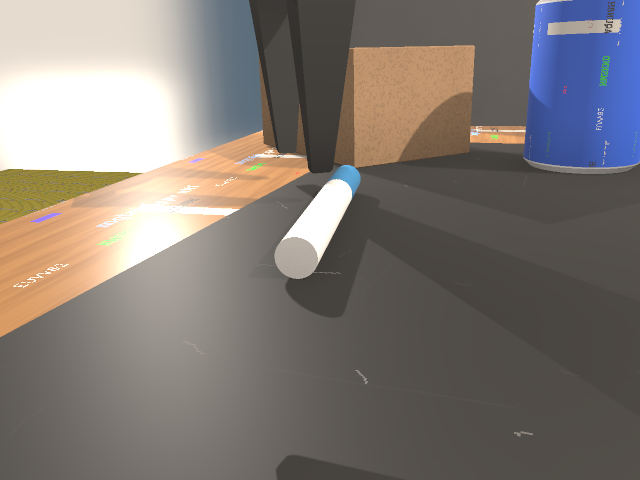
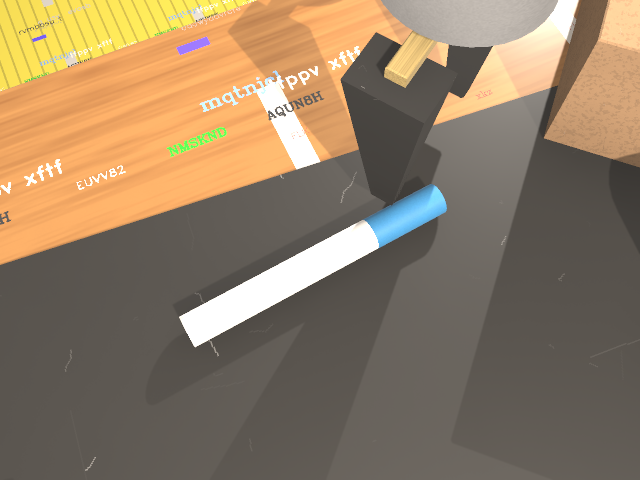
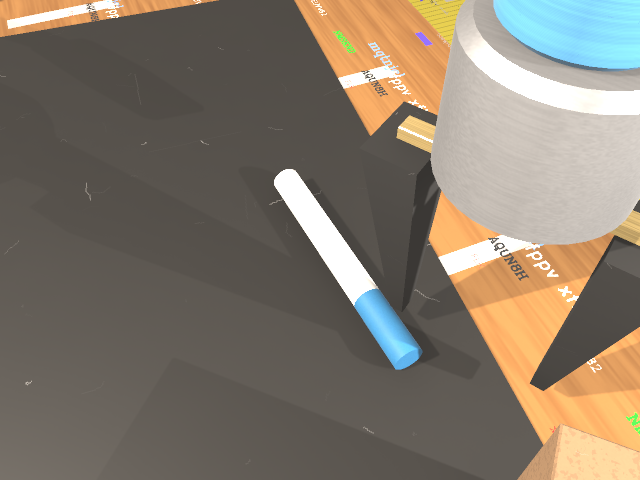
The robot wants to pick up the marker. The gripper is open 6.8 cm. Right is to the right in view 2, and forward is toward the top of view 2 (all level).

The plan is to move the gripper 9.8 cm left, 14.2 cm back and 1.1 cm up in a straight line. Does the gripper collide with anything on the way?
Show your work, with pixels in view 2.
Path of the gripper's tip: (421, 141) to (208, 421)
Height above the table: 1.7 cm to 2.8 cm
Nothing is in the way.
Answer: No
